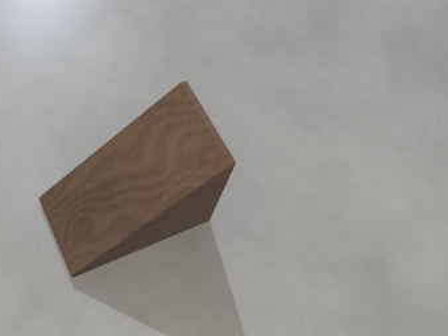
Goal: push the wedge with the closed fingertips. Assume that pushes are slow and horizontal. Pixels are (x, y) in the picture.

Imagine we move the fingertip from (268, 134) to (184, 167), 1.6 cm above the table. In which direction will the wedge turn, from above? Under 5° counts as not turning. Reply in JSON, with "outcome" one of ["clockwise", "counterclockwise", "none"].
{"outcome": "none"}
